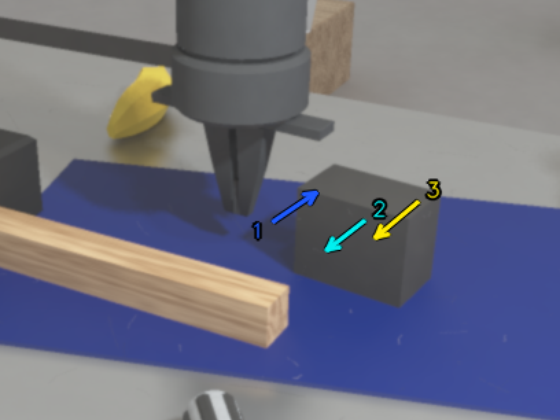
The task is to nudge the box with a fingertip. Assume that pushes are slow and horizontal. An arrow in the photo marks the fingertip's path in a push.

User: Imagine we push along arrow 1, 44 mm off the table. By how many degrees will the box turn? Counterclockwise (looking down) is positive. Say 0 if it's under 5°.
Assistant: -16
